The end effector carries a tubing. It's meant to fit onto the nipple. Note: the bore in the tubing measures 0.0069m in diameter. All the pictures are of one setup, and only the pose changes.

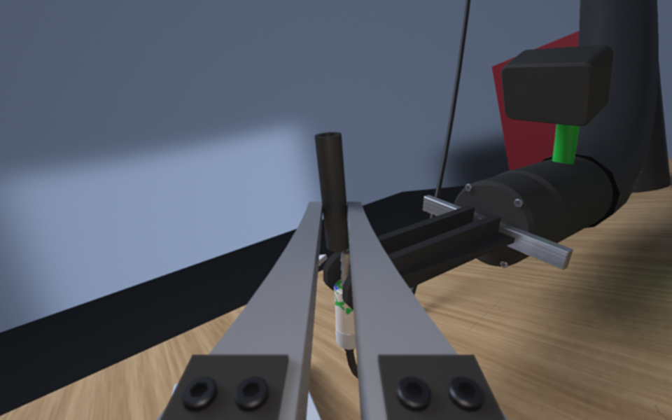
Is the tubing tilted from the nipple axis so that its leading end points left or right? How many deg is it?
Right, 3°
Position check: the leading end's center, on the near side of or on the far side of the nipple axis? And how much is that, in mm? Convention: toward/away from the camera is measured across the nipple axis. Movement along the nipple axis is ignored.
0 mm
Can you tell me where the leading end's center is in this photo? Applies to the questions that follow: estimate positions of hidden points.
(338, 246)
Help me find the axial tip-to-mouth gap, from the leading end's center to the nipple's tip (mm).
3 mm

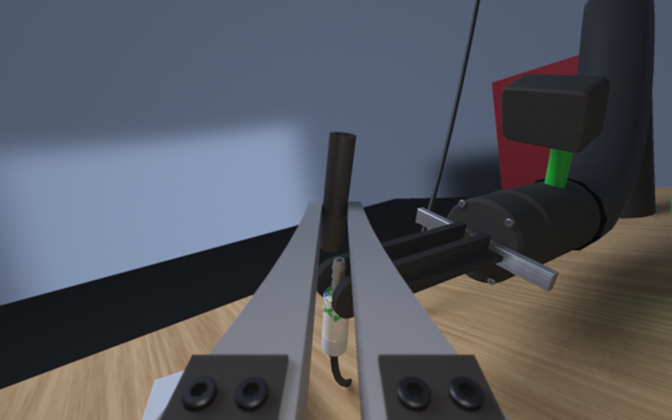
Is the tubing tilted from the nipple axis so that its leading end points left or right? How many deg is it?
Left, 3°
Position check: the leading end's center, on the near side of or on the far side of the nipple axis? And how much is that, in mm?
0 mm
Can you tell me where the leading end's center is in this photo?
(330, 246)
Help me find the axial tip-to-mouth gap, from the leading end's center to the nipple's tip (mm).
7 mm

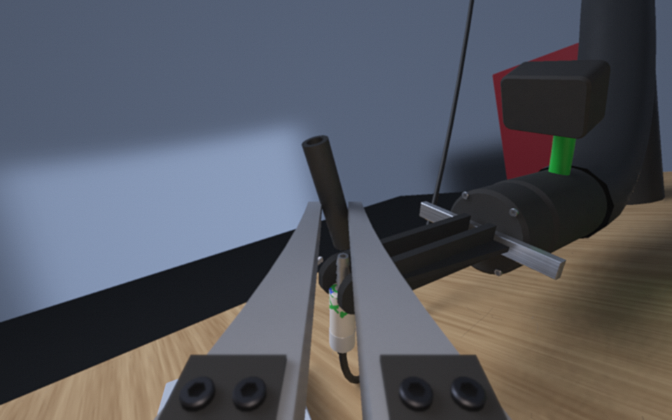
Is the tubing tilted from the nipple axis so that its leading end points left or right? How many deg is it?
Right, 14°
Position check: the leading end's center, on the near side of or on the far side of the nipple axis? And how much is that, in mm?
Far side, 3 mm
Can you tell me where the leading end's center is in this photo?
(345, 242)
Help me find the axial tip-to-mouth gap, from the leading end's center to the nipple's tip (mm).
6 mm

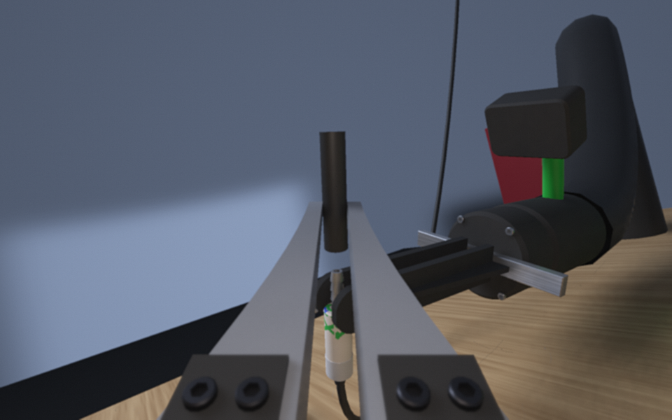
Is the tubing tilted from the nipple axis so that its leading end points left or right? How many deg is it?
0°
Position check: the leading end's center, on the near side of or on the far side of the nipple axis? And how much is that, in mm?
0 mm
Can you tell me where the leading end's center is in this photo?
(336, 248)
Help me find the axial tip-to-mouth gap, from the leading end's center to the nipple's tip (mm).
11 mm

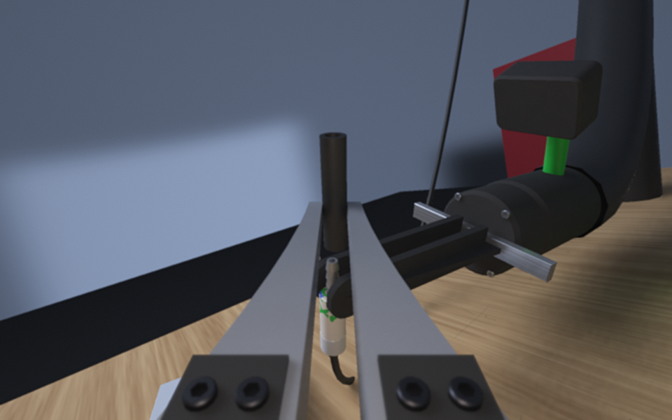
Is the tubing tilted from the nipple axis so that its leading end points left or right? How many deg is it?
Right, 1°
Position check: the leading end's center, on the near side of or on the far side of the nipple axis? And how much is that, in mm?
Far side, 1 mm
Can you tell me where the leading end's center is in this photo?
(335, 245)
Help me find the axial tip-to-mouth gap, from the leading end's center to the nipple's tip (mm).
7 mm

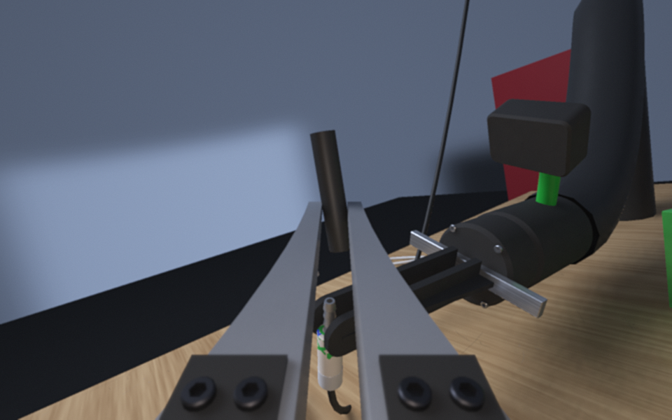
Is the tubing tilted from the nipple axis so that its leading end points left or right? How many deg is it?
Right, 9°
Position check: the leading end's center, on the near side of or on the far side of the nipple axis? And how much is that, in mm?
Near side, 1 mm
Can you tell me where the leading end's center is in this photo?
(341, 248)
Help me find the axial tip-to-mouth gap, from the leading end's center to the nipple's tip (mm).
30 mm

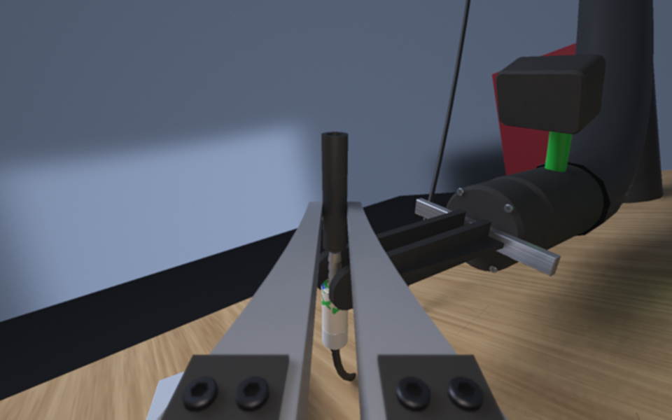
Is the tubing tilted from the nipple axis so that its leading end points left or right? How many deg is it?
0°
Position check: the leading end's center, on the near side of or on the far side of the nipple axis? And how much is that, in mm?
0 mm
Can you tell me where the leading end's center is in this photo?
(334, 246)
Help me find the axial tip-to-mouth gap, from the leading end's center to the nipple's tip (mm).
2 mm

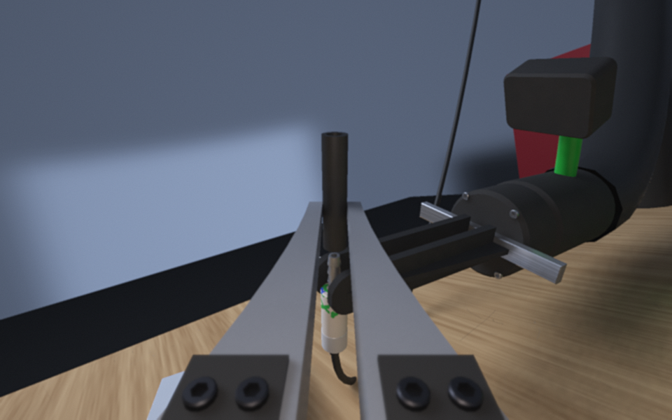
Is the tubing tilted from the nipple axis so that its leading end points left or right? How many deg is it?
0°
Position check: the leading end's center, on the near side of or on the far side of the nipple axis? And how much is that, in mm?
Far side, 1 mm
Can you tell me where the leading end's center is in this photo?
(334, 246)
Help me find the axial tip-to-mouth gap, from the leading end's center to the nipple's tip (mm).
4 mm
